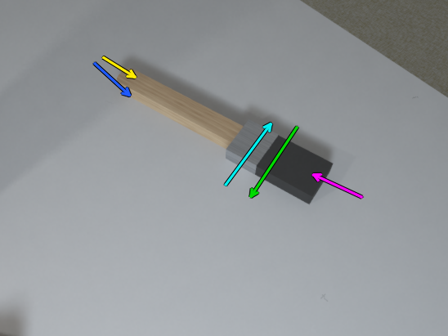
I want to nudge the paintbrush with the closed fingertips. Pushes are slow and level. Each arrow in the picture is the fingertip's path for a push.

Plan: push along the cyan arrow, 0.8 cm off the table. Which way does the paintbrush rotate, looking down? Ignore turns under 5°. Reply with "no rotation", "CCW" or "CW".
CCW
